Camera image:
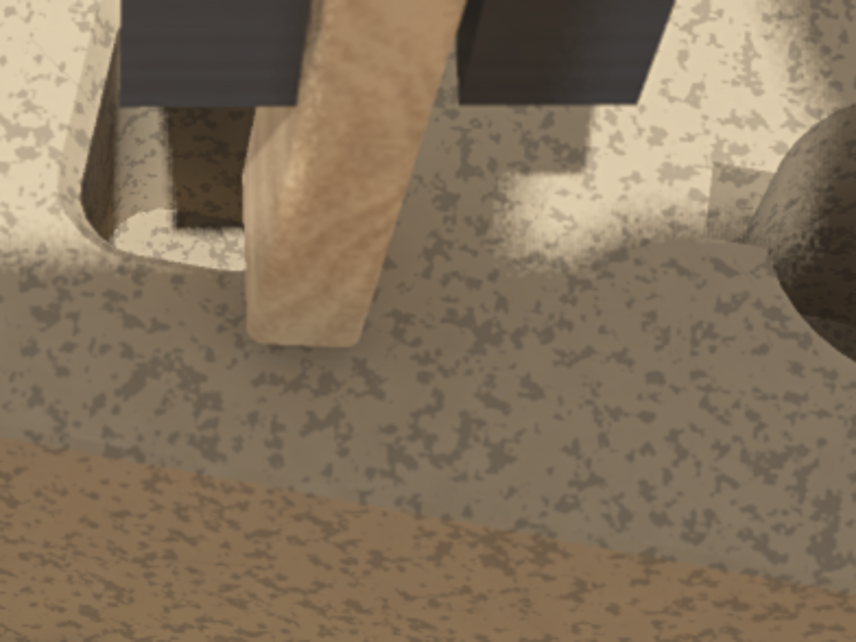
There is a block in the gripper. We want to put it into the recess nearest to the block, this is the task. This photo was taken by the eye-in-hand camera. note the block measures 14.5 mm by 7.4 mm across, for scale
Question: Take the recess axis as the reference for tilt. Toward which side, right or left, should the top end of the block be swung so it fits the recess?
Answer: left
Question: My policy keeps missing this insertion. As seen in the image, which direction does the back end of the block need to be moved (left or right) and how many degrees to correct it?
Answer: Left, 2 degrees
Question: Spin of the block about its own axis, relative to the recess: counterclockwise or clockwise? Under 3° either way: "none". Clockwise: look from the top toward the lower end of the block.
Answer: Counterclockwise
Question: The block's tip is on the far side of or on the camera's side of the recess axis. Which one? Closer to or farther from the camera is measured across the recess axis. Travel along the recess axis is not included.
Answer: Camera's side
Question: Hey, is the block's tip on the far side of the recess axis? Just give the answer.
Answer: No
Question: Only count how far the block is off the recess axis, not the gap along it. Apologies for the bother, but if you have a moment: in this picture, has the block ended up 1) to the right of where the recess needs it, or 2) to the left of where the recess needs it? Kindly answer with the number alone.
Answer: 1
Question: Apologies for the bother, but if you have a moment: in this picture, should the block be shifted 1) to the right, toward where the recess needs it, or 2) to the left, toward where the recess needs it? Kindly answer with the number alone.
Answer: 2
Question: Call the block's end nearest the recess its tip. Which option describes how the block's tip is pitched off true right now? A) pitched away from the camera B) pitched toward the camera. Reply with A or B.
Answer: B
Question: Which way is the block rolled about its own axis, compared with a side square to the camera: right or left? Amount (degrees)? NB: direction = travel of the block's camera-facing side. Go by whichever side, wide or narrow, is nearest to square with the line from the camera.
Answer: 14° right
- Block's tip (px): [299, 256]
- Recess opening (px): [209, 112]
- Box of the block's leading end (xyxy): [241, 165, 359, 350]
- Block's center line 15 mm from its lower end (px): [339, 101]
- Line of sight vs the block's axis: 38°
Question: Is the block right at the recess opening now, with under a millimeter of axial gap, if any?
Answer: Yes
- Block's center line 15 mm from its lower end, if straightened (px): [328, 111]
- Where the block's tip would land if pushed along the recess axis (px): [298, 261]
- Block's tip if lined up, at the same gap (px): [210, 105]
